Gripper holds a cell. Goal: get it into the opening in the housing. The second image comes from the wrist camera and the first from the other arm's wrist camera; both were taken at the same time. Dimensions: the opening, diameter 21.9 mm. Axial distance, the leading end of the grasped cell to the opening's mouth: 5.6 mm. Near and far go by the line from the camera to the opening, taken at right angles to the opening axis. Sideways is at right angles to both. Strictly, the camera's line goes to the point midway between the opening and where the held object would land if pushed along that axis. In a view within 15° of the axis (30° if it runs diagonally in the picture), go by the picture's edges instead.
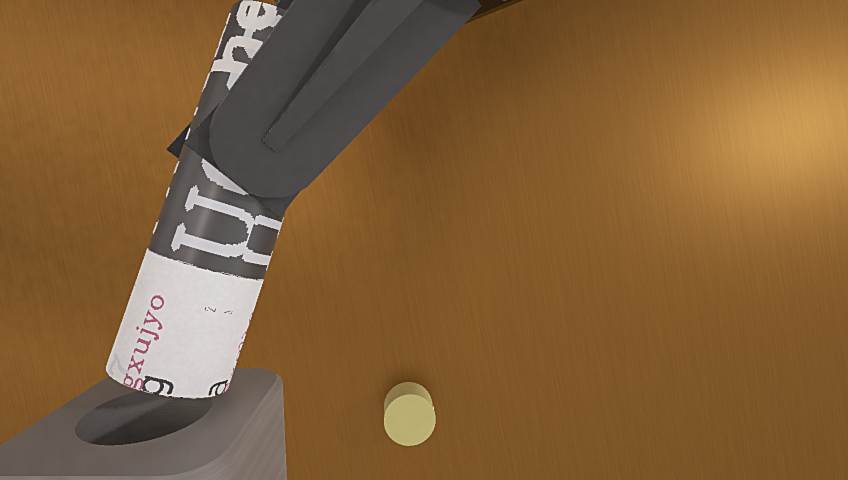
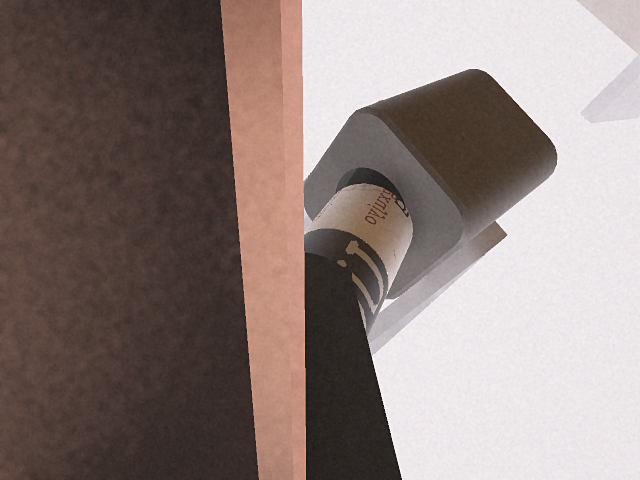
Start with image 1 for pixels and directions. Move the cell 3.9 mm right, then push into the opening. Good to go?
No. That move goes the wrong way. Tilt the cell's tail end 20.8° left and 2.0° towards the camera, pivoting on its tip. Shift the cell 3.9 mm left. Then push it straight in.
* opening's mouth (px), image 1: (148, 411)
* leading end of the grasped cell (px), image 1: (169, 377)
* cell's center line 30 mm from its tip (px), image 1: (221, 224)
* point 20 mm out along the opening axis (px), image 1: (139, 306)
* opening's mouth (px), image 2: (369, 211)
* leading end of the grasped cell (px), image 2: (368, 224)
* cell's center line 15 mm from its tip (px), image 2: (348, 257)
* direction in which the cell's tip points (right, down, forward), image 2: [0.36, -0.47, 0.81]
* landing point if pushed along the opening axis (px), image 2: (382, 216)
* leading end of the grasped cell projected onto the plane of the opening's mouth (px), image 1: (172, 406)

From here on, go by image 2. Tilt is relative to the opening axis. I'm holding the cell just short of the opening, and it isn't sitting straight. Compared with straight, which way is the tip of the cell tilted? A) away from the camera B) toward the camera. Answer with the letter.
A

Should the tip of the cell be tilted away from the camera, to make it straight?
No
